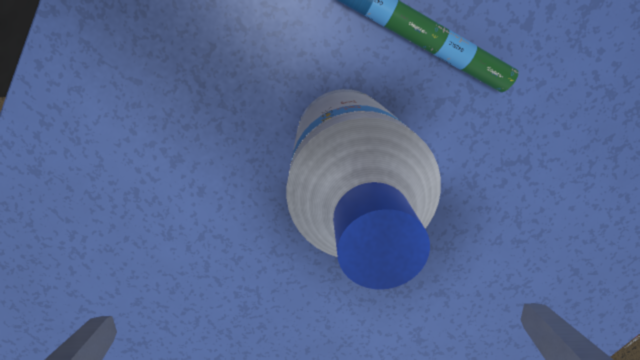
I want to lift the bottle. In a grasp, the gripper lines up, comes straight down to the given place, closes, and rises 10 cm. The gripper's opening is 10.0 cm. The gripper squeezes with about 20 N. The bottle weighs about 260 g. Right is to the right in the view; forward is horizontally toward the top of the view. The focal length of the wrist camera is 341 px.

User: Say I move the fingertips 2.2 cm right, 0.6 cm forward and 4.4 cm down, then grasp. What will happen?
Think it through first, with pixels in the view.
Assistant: Open fingertips: [238, 217] and [515, 209]
Their height above the table: 12.1 cm
Way in: clear.
The fingers overlap it by 2.2 cm from their tips.
Width at the pads: 2.8 cm
Once gripped, the pads press on it head-on.
Weight: about 260 g
Center of mass: [352, 163], 0.1 cm horizontally from the middle of where it's gripped
The pads can hold that.
Answer: It's held firmly, and lifts cleanly.

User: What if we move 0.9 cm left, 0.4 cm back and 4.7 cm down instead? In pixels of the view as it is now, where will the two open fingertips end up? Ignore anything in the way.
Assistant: [159, 237] and [424, 230]

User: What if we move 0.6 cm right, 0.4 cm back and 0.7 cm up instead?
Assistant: [129, 359] and [563, 345]

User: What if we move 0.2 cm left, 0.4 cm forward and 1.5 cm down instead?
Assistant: [133, 271] and [487, 261]

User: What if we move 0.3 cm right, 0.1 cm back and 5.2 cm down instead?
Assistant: [195, 224] and [453, 217]
